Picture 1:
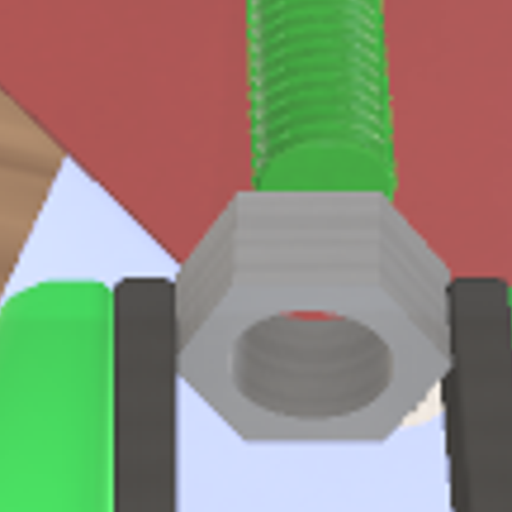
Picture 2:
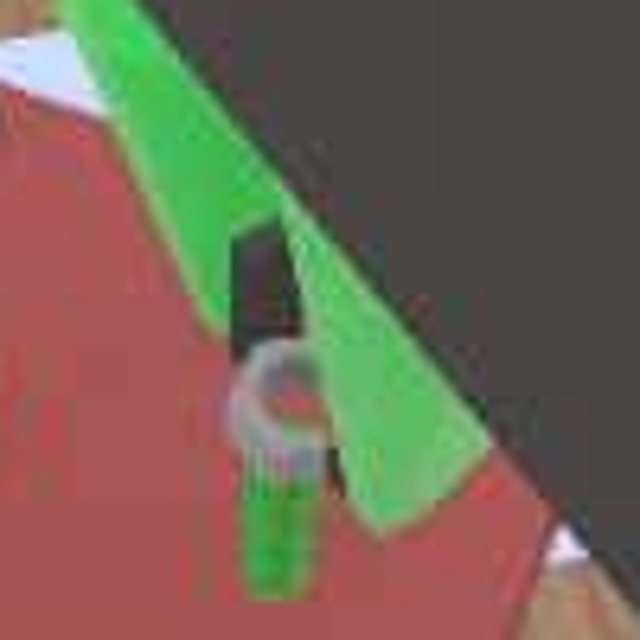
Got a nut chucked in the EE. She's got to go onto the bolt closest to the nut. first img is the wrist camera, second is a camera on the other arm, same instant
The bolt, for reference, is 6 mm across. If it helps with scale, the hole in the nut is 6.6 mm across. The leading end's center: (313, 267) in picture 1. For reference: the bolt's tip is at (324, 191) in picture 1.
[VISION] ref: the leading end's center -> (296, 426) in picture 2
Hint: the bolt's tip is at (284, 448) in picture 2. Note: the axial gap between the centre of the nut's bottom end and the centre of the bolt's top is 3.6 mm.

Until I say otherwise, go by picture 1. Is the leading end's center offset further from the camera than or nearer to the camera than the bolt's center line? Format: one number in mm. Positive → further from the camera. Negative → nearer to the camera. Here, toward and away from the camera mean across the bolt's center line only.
0.5

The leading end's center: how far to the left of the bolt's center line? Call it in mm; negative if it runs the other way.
0.6

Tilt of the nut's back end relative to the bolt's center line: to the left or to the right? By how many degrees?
3° left

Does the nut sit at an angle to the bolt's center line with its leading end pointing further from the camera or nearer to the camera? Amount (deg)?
0°

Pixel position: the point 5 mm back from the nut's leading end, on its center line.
(310, 363)

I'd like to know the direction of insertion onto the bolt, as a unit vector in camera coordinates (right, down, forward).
[0.00, -0.72, 0.69]

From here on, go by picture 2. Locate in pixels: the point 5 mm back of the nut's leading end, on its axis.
(301, 394)

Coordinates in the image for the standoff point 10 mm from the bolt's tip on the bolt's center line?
(288, 379)

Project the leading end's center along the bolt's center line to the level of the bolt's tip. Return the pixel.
(294, 450)

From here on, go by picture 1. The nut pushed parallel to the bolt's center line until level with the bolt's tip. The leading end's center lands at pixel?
(309, 201)
